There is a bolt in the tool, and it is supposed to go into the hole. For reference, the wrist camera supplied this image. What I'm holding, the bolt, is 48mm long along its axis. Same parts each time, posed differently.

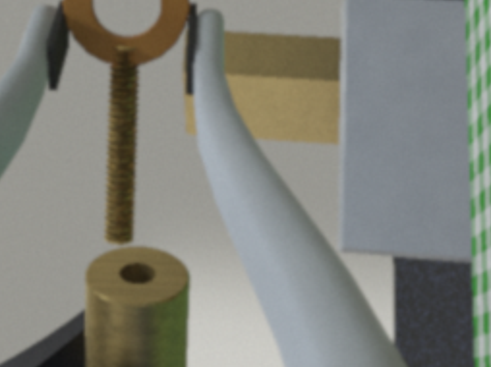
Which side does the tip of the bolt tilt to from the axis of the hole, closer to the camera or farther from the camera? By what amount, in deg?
11° closer

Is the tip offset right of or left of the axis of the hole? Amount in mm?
3.1 mm left

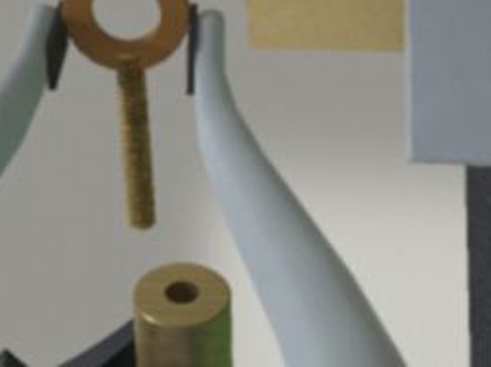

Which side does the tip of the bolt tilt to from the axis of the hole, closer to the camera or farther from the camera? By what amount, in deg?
2° closer

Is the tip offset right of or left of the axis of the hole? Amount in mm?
6.1 mm left

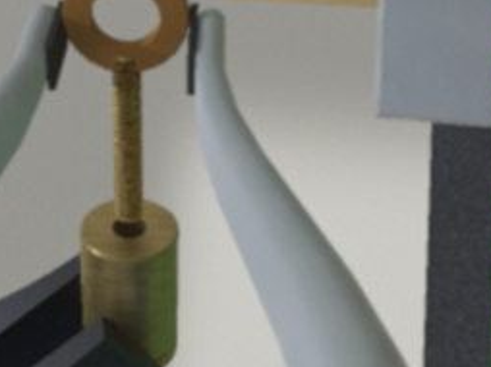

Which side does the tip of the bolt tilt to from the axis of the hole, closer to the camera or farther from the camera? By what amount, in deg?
0°

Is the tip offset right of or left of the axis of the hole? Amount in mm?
0.0 mm

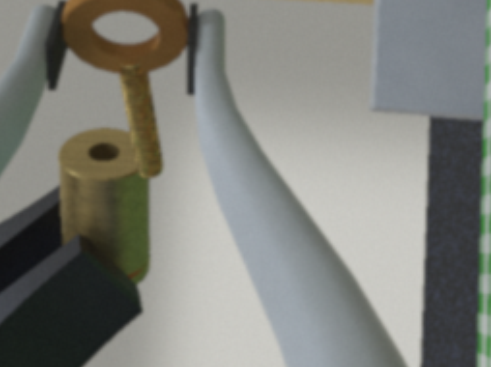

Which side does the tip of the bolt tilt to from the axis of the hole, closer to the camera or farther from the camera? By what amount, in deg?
20° farther

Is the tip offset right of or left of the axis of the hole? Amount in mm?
8.6 mm right

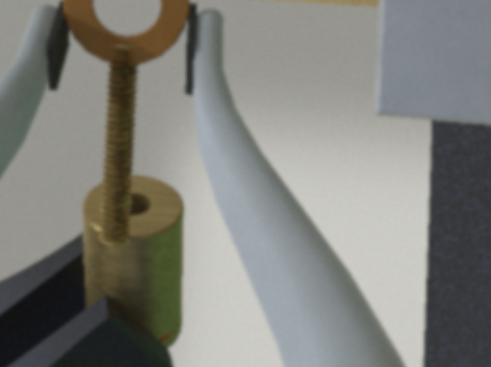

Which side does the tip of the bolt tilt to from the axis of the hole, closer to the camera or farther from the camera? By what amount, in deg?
20° closer

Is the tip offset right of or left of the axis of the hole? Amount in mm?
3.3 mm left

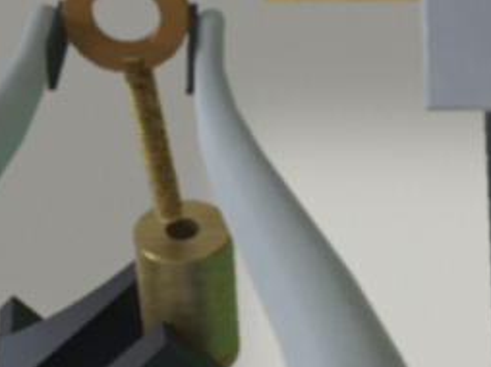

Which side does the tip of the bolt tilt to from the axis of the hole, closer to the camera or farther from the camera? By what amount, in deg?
1° closer

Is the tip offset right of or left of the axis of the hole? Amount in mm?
1.9 mm left

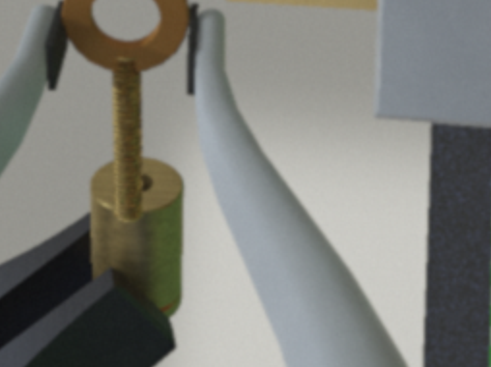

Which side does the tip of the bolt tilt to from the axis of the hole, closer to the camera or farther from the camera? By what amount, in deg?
0°

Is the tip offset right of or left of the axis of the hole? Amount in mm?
1.5 mm left

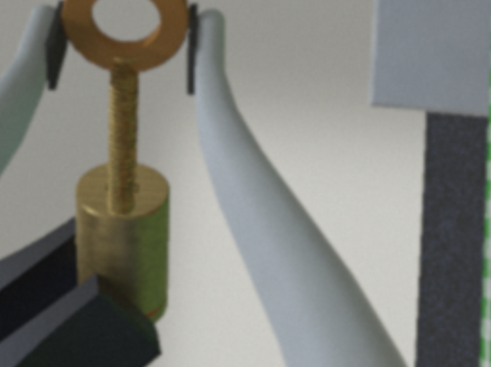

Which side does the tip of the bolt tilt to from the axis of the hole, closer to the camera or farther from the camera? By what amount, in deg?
2° farther

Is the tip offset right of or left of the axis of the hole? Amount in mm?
0.3 mm left
